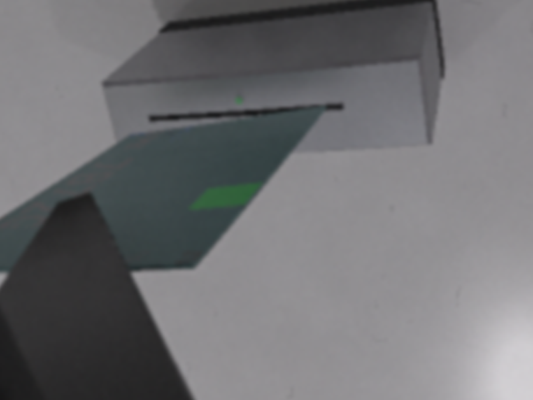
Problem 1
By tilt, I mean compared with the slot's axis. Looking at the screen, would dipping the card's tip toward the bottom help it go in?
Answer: No

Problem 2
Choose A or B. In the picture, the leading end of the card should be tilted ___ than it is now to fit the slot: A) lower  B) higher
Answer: B

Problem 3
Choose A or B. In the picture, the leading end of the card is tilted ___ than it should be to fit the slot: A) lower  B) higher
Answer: A

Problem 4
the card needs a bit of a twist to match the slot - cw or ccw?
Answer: cw

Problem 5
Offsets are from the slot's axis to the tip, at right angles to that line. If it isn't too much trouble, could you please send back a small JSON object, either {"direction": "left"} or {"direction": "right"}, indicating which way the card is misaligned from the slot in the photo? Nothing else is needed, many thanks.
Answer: {"direction": "left"}

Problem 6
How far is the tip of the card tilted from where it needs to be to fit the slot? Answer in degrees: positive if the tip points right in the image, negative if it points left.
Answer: +2.4°

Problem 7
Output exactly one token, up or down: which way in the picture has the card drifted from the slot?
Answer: up
